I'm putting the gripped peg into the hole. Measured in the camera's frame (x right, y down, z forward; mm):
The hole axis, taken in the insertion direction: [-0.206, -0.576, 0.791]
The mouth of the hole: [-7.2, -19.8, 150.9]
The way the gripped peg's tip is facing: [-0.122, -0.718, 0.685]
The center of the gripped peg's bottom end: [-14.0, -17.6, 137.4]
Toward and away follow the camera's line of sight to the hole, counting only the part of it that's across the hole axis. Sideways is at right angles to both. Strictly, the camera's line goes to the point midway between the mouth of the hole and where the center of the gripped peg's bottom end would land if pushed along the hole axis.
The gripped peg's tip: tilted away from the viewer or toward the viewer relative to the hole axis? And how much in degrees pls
Toward, 9°
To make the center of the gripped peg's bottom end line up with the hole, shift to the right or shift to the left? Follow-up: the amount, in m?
Right, 0.0076 m
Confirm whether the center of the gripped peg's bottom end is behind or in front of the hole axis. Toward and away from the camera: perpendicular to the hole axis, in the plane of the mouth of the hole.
In front
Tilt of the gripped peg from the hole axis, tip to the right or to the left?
Right
